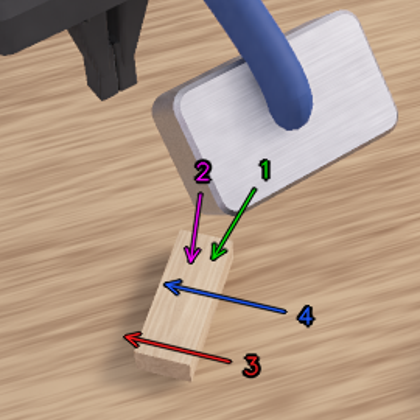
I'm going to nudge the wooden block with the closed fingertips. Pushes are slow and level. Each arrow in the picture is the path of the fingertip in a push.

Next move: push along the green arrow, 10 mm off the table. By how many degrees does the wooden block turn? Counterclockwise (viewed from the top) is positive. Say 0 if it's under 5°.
0

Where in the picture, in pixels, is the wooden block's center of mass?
(185, 303)

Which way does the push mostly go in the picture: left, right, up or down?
down
